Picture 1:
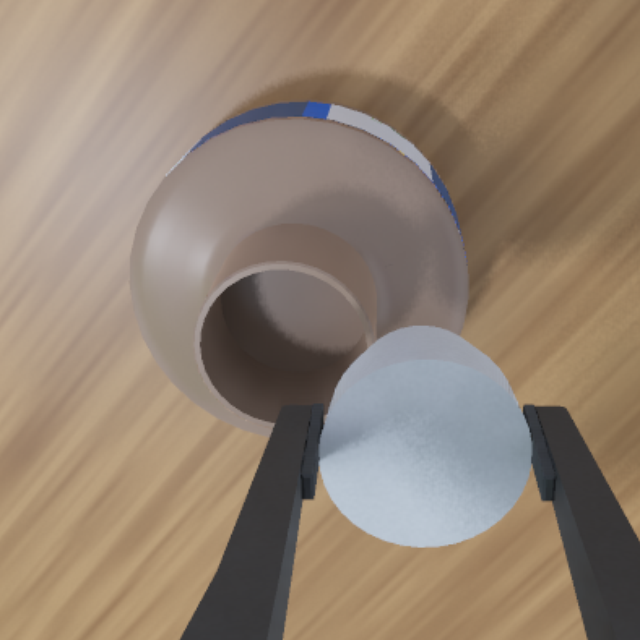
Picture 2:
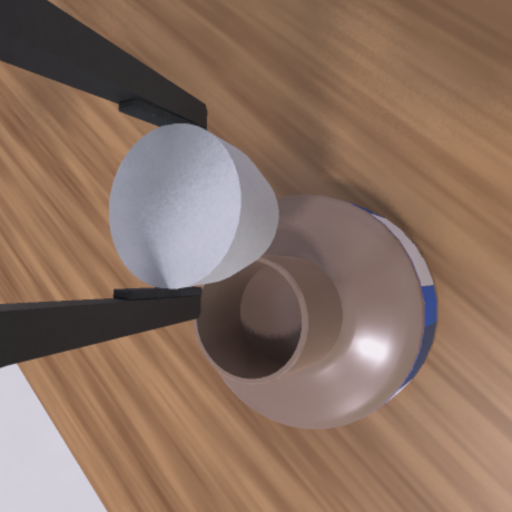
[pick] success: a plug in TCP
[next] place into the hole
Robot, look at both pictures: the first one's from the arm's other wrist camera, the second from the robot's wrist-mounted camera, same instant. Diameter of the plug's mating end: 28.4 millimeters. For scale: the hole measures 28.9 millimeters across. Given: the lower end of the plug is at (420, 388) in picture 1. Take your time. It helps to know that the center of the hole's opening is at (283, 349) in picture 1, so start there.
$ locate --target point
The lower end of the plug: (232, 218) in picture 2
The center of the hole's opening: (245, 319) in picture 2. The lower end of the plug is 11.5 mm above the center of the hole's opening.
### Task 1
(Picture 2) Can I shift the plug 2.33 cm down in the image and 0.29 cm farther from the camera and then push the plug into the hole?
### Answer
Yes. It's already straight, so go ahead.
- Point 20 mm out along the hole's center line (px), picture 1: (270, 398)
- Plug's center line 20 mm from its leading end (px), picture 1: (424, 446)
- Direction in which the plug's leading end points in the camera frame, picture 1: [0.02, -0.40, 0.92]
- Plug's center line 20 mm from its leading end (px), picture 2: (178, 208)
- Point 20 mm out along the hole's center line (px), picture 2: (199, 326)
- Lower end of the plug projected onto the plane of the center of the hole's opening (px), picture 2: (256, 222)
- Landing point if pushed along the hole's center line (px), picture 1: (419, 361)
